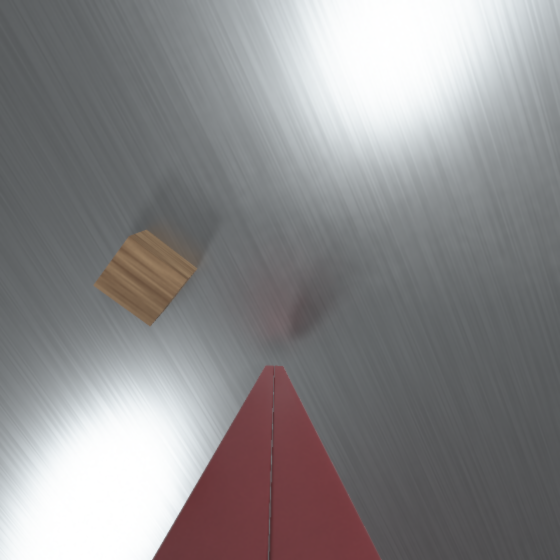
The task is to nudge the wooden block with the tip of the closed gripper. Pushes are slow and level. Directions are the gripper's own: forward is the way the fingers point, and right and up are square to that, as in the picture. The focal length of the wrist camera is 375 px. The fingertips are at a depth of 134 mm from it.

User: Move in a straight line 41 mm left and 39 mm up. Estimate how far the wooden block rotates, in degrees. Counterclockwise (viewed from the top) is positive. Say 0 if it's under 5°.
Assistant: 42

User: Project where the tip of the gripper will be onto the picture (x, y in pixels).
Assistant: [151, 266]

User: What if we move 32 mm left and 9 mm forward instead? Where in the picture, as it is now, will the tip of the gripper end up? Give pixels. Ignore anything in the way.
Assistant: [189, 361]
